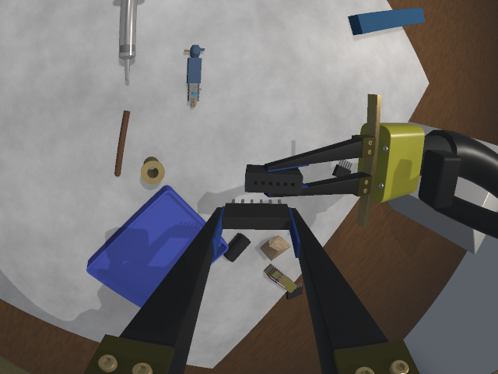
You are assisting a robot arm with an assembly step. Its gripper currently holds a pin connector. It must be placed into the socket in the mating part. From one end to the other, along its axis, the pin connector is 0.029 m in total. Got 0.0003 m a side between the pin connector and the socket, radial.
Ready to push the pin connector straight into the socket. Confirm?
Not yet. Twist the pin connector 2 degrees clockwise, as seen from its back end. Move the pin connector 11.4 mm right and 1.8 mm away from the camera. Then guide it straight in.
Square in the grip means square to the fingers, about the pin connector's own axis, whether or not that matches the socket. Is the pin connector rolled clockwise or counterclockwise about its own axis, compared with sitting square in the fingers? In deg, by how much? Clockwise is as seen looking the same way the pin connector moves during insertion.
0 degrees
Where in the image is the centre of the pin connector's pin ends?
(256, 200)
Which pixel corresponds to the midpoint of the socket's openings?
(273, 184)
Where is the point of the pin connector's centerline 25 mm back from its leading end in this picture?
(256, 220)
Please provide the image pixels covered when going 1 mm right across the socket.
1.5
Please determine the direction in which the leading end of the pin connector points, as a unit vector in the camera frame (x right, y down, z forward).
[0.03, -0.32, 0.95]
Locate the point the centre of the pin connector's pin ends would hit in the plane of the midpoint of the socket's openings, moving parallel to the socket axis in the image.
(256, 183)
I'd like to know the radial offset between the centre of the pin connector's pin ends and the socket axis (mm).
11.6 mm
